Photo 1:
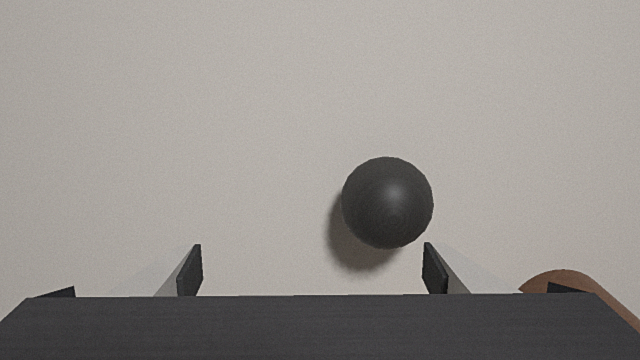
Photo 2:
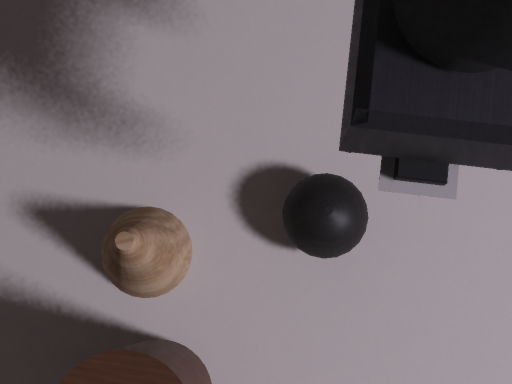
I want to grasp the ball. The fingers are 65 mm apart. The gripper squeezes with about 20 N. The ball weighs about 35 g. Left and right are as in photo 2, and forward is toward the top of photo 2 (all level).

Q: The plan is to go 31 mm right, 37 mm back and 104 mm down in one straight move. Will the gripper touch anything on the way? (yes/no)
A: no
